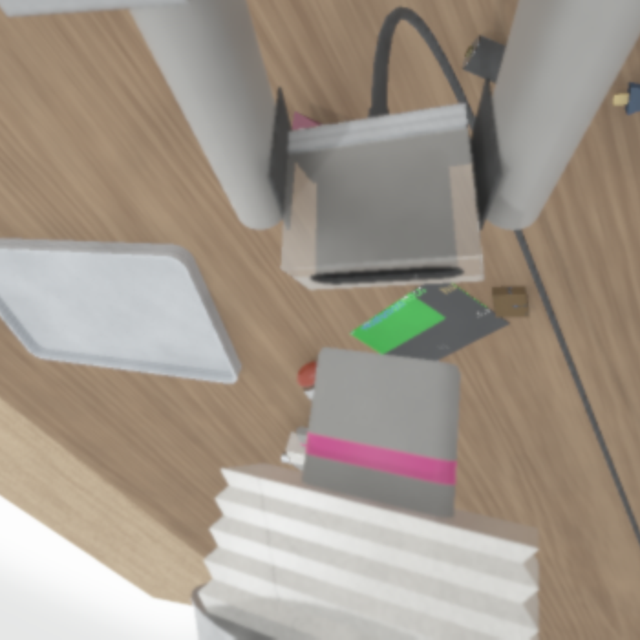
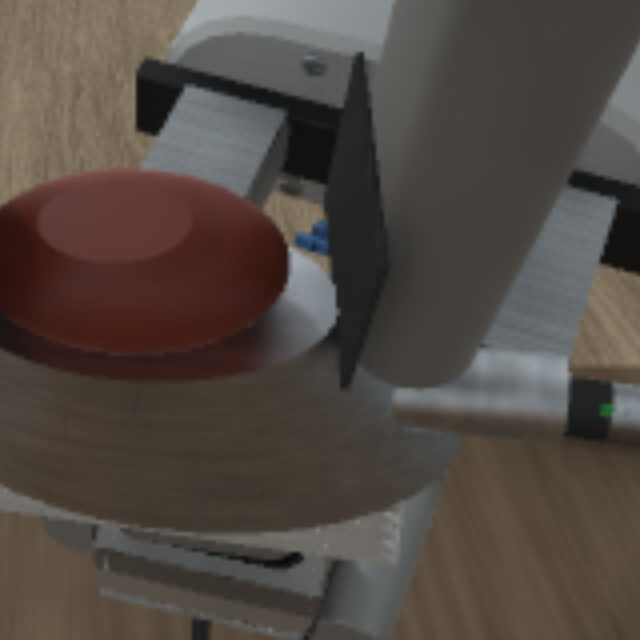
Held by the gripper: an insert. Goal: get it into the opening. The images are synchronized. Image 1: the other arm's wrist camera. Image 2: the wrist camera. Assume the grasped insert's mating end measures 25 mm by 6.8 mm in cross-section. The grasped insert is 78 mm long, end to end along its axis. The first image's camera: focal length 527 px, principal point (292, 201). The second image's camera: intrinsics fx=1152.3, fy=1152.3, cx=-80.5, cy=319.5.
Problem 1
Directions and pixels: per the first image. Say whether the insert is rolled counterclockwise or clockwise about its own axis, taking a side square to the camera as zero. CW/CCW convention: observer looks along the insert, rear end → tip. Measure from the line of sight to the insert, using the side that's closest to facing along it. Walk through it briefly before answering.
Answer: Across its tip, its midline runs from (324, 348) to (456, 365)
Square to the camera, that would run from (321, 346) to (456, 366)
So it's rolled about 14° counterclockwise
Final answer: Counterclockwise
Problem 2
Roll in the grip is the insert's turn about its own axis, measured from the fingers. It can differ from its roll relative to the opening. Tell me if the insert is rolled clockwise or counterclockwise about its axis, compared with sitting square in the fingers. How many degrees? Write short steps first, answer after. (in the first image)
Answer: Across its tip, its midline runs from (324, 348) to (456, 365)
Square in the fingers, that would run from (328, 350) to (453, 364)
So it's rolled about 9° clockwise
Final answer: Clockwise, 9°
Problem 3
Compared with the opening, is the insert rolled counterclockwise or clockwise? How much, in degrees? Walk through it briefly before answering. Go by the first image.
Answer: Across its tip, its midline runs from (324, 348) to (456, 365)
Matched to the opening, that would run from (323, 348) to (456, 365)
So it's rolled about 2° counterclockwise
Final answer: Counterclockwise, 2°
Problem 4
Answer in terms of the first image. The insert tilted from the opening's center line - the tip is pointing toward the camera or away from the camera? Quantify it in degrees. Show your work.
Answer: Tip at (386, 356)
30 mm back along its center line: (368, 553)
If it were straight, that would be at (393, 558)
The difference has a component of 1.4 px away from the camera
At about 1.46 px/mm, that's 1.4 / 1.46 = 1.0 mm
Its rear end leans asin(1.0 / 30) = 2° that way, so its tip points toward the camera
Final answer: Toward, 2°
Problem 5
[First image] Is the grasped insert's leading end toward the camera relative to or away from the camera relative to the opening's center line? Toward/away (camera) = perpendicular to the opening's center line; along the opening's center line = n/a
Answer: Away
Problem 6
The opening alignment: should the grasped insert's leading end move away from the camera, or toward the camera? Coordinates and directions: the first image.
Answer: Toward
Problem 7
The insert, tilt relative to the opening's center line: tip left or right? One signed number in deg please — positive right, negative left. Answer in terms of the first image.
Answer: 7
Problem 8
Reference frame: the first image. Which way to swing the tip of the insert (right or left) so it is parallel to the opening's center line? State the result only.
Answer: Left
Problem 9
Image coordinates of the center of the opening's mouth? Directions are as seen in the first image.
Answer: (383, 276)
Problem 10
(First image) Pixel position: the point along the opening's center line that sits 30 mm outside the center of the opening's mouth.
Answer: (389, 465)
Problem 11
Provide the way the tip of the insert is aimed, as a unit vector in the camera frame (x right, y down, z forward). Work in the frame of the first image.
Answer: [0.16, -0.93, 0.33]
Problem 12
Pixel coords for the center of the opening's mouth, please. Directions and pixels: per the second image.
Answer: (213, 525)
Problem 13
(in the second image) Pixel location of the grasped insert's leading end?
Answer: (205, 527)
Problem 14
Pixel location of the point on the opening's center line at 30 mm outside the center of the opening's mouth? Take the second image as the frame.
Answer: (223, 453)
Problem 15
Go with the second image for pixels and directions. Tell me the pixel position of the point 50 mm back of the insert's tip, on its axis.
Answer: (157, 368)
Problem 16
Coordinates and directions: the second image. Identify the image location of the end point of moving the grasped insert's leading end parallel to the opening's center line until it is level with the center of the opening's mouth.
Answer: (202, 554)
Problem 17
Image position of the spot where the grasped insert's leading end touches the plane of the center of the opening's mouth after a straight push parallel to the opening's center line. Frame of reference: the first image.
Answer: (384, 282)
